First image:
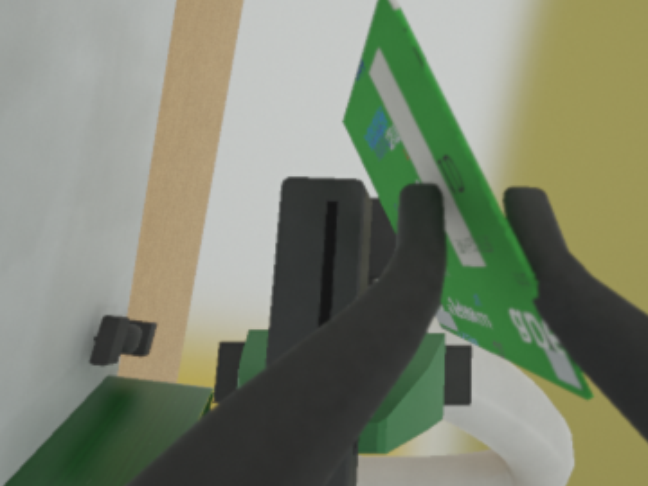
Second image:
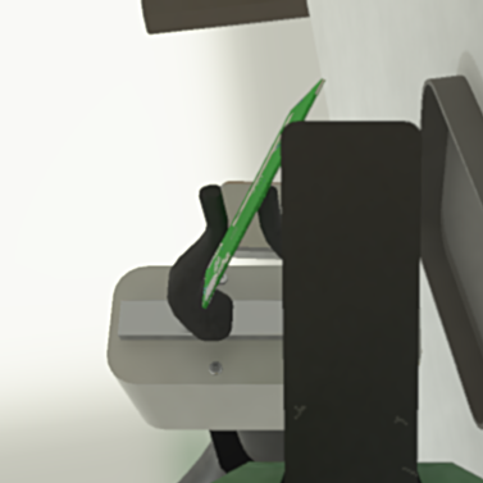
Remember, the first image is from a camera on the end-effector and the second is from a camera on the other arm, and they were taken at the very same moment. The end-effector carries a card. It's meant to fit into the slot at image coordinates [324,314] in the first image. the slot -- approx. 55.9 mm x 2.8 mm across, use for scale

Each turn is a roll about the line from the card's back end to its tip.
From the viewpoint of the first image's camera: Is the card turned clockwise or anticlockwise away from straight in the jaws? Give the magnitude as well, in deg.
29° anticlockwise
